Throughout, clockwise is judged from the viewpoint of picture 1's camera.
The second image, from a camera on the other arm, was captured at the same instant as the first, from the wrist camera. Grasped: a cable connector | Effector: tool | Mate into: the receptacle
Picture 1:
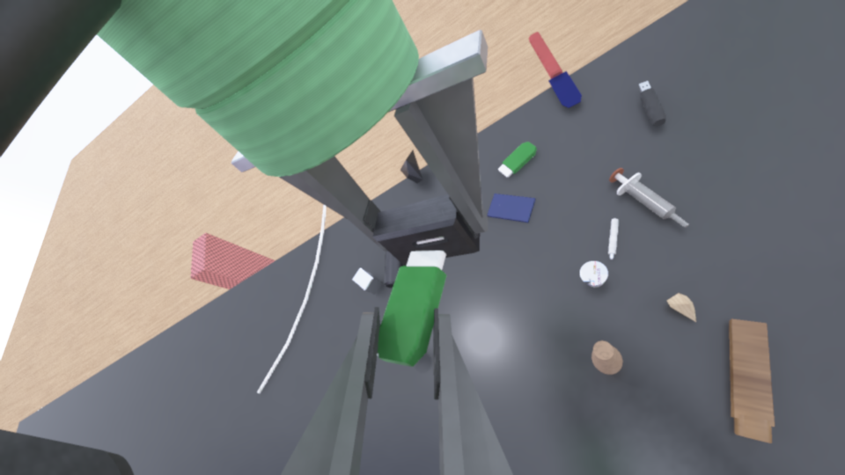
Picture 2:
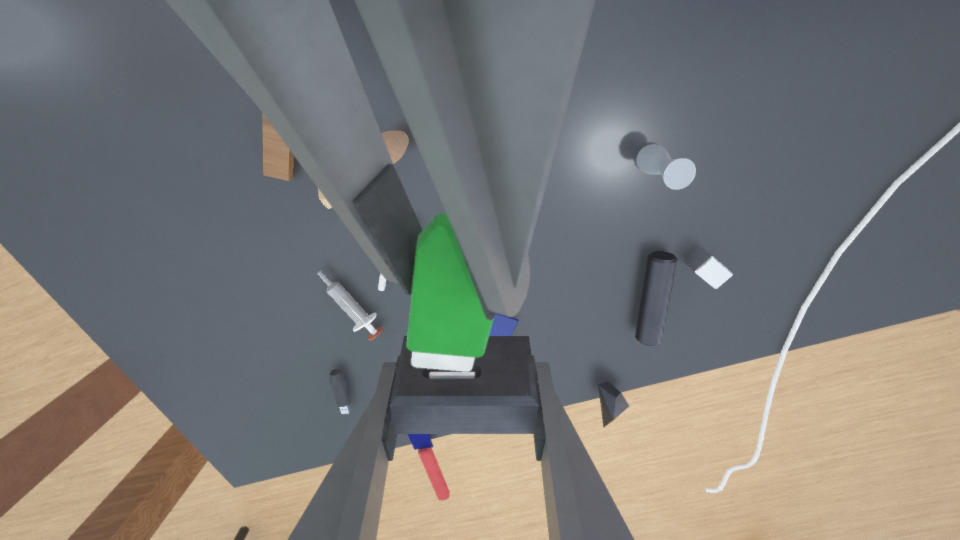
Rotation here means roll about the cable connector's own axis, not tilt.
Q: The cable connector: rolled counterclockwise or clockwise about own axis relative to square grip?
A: counterclockwise
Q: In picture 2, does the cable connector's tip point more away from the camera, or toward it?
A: away
